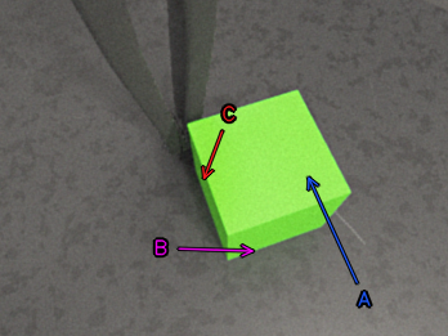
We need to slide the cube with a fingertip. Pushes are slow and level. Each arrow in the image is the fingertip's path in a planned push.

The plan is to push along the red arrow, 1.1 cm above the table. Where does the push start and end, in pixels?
From (222, 131) to (204, 178)

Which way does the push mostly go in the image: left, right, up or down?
down

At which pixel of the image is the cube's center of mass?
(260, 180)

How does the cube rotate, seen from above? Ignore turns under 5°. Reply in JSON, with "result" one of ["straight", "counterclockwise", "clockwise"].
{"result": "counterclockwise"}
